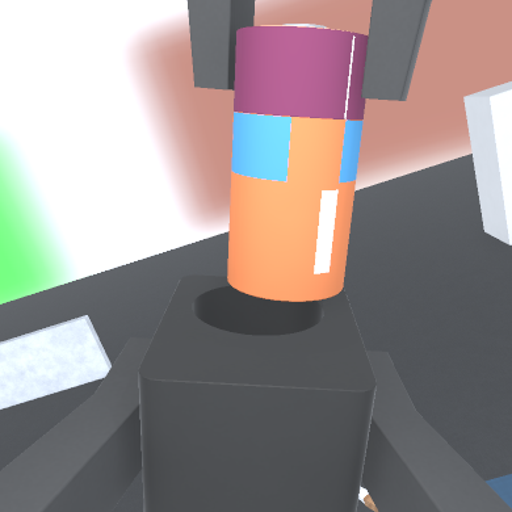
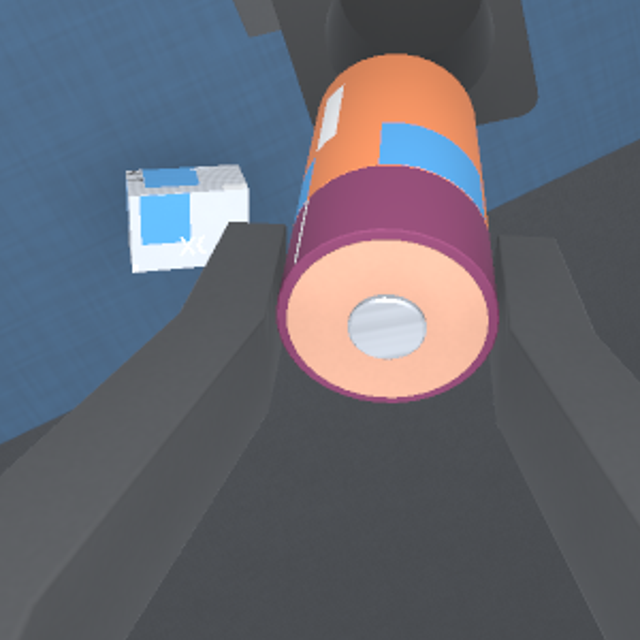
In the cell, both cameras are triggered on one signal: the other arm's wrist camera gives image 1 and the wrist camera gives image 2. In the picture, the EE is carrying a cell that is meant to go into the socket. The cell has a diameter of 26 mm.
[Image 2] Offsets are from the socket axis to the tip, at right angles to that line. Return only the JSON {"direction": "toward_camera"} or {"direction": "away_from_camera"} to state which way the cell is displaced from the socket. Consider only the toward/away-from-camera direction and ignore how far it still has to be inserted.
{"direction": "away_from_camera"}

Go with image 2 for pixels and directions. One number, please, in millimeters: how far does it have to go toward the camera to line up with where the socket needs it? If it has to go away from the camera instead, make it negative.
+15.3 mm

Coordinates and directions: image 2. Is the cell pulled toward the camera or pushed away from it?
pushed

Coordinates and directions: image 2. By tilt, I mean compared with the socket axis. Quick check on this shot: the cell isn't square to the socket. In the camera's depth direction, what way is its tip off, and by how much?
Toward the camera, 2°

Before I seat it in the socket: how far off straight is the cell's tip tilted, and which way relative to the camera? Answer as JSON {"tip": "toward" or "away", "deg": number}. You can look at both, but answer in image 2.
{"tip": "toward", "deg": 2}

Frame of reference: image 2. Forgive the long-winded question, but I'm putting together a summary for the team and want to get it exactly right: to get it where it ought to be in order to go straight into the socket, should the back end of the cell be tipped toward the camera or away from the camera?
Toward

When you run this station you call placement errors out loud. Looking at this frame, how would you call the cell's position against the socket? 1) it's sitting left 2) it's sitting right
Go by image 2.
1

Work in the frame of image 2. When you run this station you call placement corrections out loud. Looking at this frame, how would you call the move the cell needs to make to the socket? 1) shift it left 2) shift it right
2
